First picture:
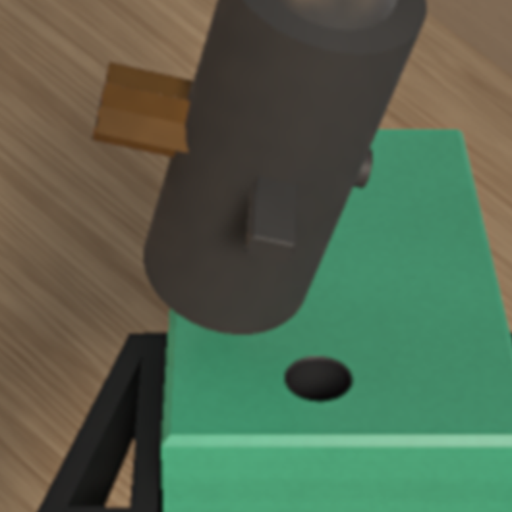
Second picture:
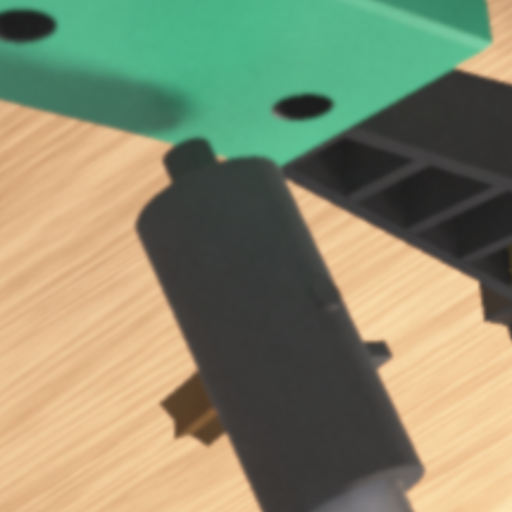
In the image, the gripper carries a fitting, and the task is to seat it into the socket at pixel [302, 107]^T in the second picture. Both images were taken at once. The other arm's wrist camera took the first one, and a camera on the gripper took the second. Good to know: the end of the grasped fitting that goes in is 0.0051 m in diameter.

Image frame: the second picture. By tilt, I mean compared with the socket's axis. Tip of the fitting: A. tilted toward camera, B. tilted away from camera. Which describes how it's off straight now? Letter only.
B
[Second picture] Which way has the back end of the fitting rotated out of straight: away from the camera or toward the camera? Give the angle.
Toward the camera, 2°
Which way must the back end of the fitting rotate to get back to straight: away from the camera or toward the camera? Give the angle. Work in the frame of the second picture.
Away from the camera, 2°
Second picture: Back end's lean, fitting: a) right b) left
a
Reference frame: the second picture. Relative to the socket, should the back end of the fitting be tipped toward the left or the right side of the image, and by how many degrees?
Toward the left side, 18 degrees
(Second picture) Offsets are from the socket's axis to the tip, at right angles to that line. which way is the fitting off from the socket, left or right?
left
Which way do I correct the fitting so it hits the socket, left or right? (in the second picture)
right
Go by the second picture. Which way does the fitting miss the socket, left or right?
left
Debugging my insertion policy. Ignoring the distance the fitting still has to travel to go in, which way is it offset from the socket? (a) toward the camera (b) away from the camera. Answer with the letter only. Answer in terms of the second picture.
b
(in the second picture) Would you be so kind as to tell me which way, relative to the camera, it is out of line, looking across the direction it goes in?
Away from the camera
